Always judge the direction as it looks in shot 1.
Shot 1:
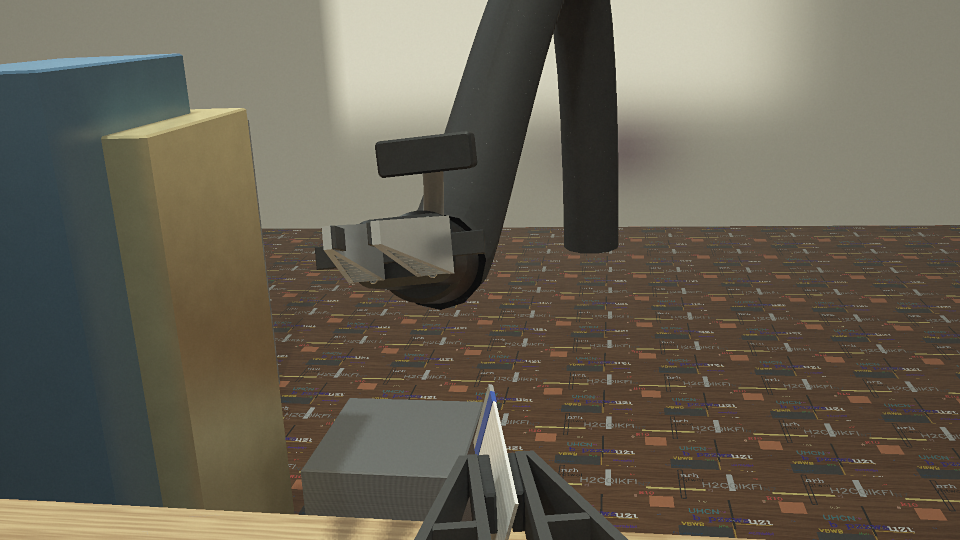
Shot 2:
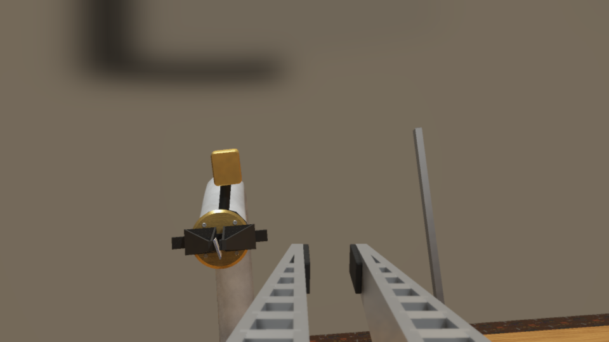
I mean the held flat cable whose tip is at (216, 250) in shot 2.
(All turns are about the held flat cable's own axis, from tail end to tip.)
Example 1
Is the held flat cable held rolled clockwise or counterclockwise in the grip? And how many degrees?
Clockwise, 16 degrees
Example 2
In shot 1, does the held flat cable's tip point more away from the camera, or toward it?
Away
